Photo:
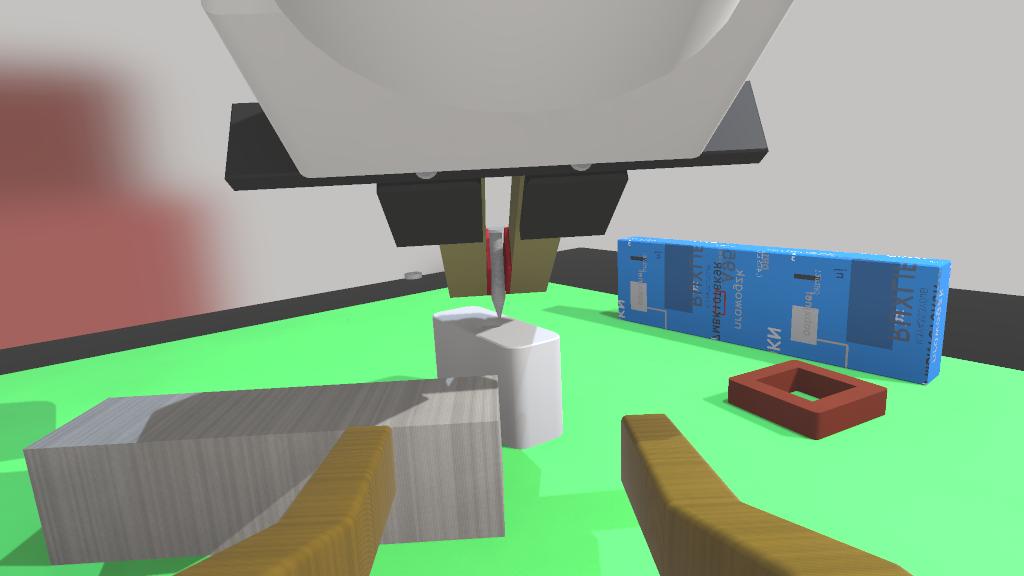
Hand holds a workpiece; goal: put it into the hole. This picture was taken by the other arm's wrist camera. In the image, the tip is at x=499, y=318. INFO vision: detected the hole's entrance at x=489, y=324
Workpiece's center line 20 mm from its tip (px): x=496, y=265
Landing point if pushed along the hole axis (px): x=499, y=324
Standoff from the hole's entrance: 2 mm
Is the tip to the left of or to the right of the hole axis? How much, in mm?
Right, 4 mm
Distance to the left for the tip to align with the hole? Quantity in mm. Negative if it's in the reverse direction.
4
